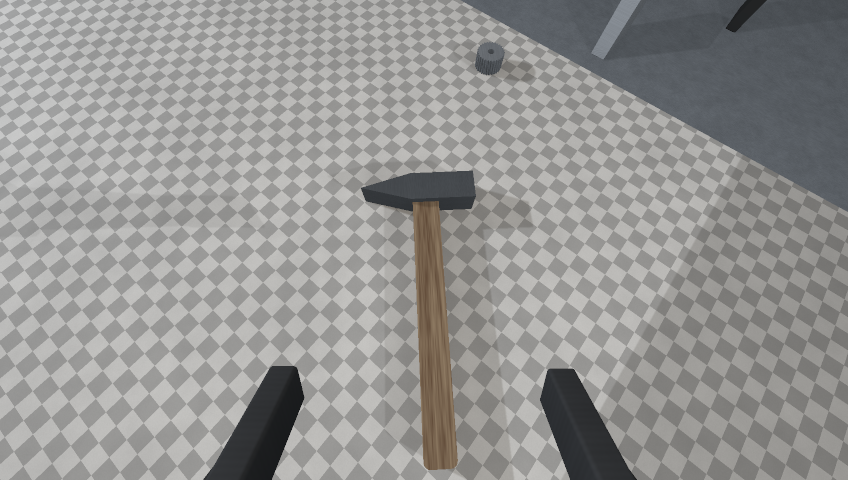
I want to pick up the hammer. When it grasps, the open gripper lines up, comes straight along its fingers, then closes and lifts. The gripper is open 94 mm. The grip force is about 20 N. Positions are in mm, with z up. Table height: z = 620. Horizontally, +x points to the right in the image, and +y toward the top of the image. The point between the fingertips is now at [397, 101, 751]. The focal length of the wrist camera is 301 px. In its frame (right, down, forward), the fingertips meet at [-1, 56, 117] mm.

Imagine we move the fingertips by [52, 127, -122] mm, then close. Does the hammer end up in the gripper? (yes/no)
no

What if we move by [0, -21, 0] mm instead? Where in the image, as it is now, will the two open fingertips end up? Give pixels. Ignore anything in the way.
[293, 447] and [550, 449]
